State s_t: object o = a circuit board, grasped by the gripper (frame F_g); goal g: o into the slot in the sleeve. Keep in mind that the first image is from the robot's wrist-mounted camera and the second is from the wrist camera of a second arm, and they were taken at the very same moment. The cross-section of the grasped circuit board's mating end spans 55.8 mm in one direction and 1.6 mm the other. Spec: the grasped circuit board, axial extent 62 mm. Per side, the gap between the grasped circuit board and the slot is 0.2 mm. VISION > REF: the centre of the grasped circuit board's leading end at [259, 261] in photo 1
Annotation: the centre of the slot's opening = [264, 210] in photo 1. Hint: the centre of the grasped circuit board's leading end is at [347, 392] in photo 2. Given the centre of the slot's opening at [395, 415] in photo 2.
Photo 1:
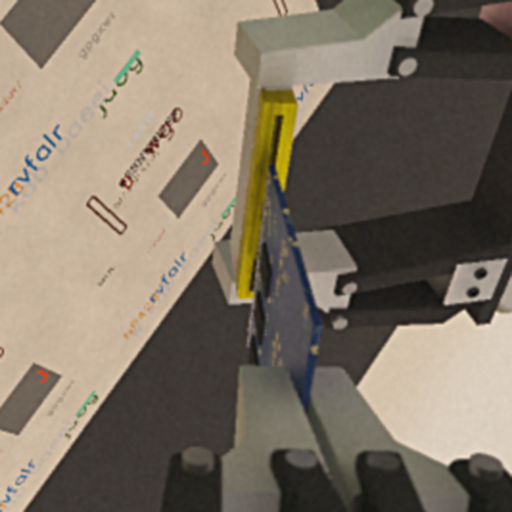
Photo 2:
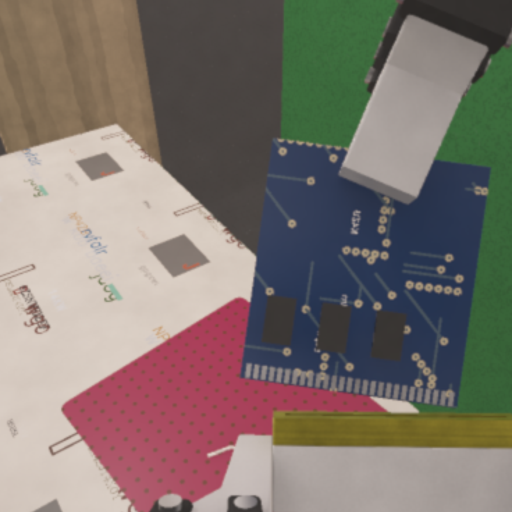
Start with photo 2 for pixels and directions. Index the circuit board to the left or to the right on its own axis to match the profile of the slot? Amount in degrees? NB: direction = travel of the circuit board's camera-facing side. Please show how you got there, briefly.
Across its leading end, its midline runs from [242, 378] to [452, 407]
Matched to the slot, that would run from [242, 378] to [452, 407]
So it's rolled about 0°
Answer: 0°
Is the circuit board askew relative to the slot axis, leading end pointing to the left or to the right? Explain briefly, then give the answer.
Leading end at [347, 392]
50 mm back along its center line: [374, 199]
If it were straight, that would be at [349, 196]
The difference has a component of 24.9 px to the right
At about 3.99 px/mm, that's 24.9 / 3.99 = 6.2 mm
Its back end leans asin(6.2 / 50) = 7° that way, so its leading end points to the left
Answer: Left
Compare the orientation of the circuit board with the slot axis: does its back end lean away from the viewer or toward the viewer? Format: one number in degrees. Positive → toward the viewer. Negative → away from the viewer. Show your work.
If it were straight, the circuit board would be seen about 80° from end-on
It's seen about 82° from end-on
Its back end leans 82 - 80 = 2° away from the viewer, so its leading end points toward the viewer
Answer: -2
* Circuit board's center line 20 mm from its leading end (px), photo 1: [269, 307]
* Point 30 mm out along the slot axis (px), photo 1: [281, 291]
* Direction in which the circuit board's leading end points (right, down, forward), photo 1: [0.02, -0.48, 0.88]
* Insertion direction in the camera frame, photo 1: [0.00, -0.59, 0.81]
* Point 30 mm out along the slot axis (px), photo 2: [396, 298]
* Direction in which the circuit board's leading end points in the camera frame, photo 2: [-0.14, 0.99, 0.01]
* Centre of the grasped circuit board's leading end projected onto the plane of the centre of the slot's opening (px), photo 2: [347, 414]
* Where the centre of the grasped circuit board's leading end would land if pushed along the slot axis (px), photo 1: [257, 247]
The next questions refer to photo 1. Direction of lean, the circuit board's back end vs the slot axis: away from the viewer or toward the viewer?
Toward
